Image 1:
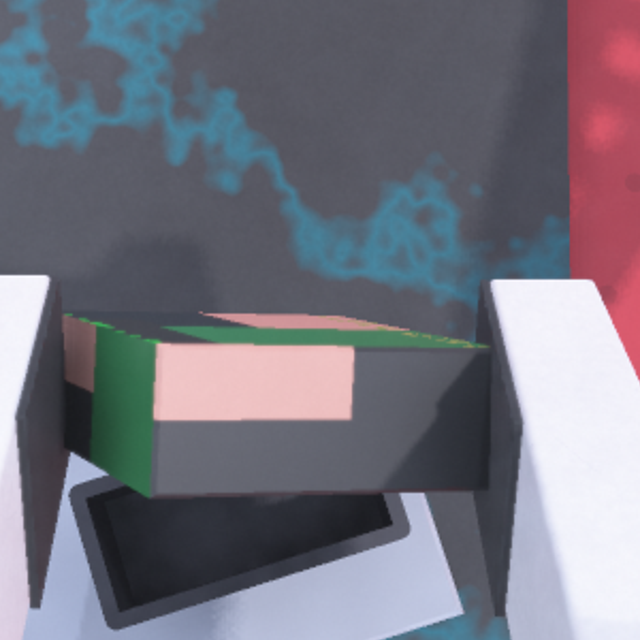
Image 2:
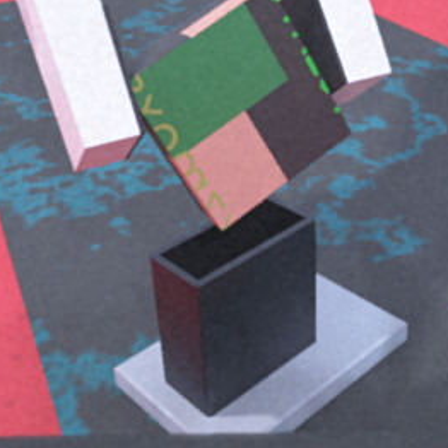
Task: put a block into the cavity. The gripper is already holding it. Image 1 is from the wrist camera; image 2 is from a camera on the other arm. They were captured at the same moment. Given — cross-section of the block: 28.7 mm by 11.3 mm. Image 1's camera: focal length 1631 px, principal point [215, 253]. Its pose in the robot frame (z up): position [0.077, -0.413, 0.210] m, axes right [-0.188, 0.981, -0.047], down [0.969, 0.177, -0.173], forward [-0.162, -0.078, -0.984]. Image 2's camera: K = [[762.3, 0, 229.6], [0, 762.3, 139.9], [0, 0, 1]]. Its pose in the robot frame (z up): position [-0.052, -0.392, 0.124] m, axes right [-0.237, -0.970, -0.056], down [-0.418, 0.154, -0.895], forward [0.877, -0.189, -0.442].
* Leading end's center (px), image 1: [193, 372]
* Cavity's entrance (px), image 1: [238, 511]
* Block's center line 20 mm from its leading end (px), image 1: [277, 401]
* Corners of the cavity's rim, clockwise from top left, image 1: [85, 498], [356, 411], [393, 525], [119, 612]
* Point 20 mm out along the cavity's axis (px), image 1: [231, 507]
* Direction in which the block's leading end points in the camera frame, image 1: [-0.36, -0.05, 0.93]
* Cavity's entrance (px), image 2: [234, 235]
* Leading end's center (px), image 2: [276, 173]
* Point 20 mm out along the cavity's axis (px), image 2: [229, 147]
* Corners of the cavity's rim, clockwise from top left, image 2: [158, 254], [265, 197], [306, 218], [198, 280]
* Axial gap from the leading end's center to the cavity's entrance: 19.3 mm
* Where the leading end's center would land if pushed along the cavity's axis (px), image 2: [279, 262]
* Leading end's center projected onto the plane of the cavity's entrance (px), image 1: [204, 391]
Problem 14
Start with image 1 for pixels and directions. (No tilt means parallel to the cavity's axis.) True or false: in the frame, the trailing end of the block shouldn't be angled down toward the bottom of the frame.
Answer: True
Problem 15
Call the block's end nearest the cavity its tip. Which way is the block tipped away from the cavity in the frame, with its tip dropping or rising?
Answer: rising
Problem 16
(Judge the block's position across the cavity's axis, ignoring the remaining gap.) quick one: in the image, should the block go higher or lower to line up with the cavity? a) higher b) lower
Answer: b
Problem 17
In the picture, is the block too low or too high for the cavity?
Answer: It's too high in the picture.
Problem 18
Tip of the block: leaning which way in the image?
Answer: Left
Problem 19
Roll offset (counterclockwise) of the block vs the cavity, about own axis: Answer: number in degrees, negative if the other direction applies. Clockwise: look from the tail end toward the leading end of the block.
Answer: -18
